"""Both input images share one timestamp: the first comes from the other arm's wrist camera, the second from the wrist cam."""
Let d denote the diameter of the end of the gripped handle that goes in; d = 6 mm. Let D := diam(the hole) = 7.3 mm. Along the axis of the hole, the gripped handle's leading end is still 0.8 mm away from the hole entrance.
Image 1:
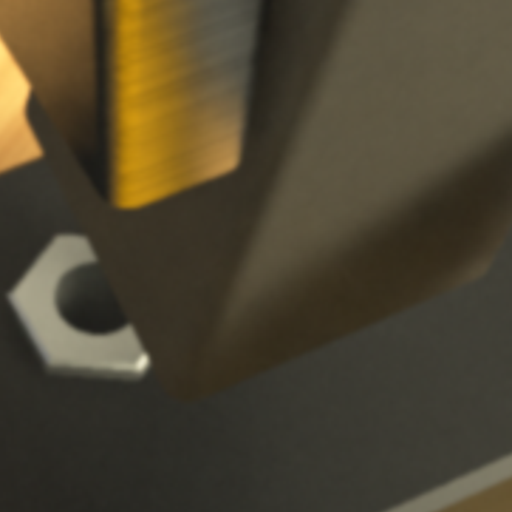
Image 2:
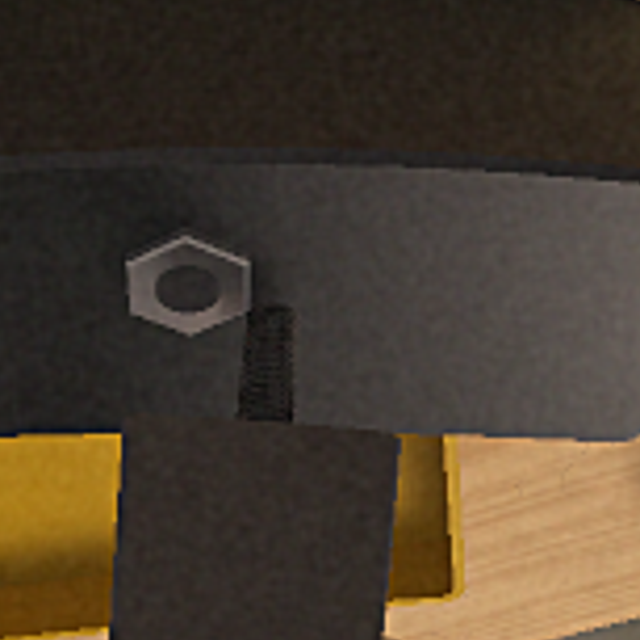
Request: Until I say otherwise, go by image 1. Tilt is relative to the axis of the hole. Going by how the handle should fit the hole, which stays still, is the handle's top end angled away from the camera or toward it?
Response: The top end is angled 12 degrees toward the camera.

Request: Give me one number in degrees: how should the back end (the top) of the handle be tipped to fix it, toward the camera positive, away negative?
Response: -12°

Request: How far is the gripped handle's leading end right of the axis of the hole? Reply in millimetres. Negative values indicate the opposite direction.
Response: 9.3

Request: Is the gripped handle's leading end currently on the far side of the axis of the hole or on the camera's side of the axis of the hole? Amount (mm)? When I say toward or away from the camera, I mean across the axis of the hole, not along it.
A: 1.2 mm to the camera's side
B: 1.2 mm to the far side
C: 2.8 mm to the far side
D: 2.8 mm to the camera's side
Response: C

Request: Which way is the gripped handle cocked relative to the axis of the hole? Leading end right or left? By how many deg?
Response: 3° left
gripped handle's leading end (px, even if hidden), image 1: [213, 283]
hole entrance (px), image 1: [97, 298]
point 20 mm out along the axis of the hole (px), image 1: [113, 153]
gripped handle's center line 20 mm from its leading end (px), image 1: [252, 186]
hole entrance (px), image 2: [187, 289]
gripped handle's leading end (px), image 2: [273, 315]
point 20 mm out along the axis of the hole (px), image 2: [182, 429]
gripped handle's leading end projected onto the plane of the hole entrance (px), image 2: [273, 311]
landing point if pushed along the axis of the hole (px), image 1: [212, 288]

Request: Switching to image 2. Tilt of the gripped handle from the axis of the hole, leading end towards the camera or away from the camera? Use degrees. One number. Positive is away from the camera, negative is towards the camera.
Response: -12

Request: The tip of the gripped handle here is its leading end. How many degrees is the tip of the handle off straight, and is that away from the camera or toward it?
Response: 12°, toward the camera
